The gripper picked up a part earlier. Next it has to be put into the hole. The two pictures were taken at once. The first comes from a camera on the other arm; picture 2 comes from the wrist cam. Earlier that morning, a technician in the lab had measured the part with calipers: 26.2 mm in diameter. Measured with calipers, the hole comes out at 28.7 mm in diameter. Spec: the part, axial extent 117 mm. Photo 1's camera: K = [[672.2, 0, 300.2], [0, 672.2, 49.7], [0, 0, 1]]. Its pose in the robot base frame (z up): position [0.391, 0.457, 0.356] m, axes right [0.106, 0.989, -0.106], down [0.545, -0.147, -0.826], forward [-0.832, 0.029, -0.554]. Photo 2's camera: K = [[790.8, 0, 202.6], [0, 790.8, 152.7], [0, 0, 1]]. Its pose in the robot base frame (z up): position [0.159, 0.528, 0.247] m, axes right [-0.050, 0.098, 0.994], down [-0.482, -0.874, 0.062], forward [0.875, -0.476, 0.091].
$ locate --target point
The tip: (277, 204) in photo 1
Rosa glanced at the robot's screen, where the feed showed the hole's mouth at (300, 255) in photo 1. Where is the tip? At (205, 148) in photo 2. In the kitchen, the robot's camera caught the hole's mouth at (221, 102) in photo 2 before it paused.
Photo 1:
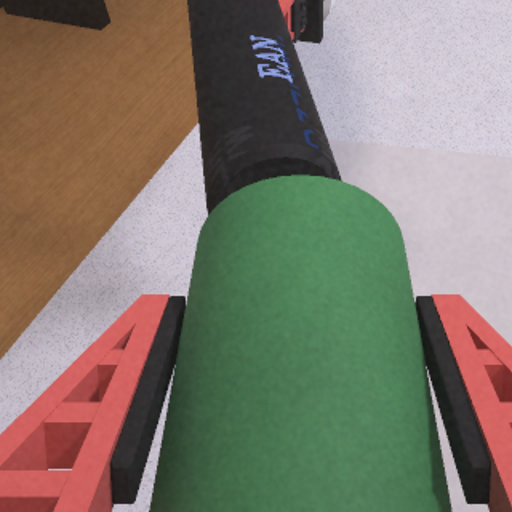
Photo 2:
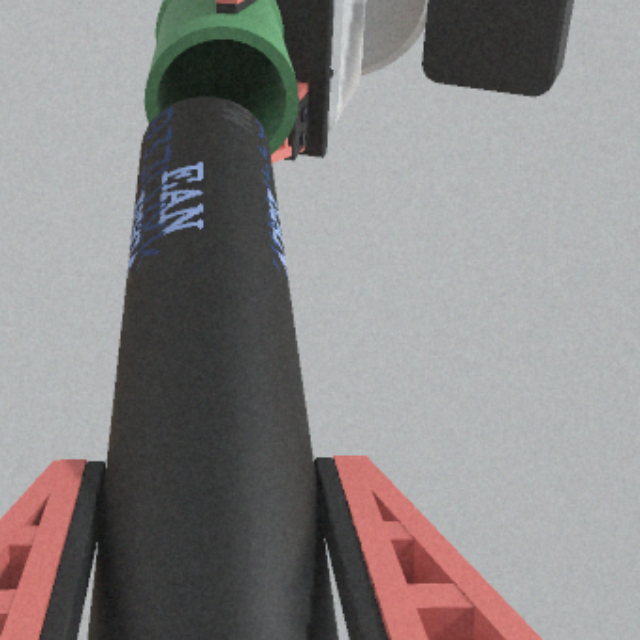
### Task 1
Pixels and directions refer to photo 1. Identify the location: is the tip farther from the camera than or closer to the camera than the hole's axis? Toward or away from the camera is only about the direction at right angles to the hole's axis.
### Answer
farther

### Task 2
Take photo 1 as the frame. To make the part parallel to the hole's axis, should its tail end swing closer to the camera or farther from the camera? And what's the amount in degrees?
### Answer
farther, 1°

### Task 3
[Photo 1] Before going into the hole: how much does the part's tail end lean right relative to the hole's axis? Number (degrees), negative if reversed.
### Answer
-11

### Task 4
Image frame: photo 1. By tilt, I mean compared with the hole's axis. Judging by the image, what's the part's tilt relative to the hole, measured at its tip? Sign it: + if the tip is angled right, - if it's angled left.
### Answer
11°
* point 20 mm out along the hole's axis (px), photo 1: (300, 175)
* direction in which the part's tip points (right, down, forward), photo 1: [0.18, 0.50, -0.85]
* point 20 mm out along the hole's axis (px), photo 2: (222, 135)
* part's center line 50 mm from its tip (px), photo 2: (207, 327)
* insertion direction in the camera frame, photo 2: [0.01, -0.39, 0.92]
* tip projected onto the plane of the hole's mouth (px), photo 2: (205, 121)
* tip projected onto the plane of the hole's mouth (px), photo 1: (274, 270)

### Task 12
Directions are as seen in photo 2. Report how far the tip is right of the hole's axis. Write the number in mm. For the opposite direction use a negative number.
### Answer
-3.5
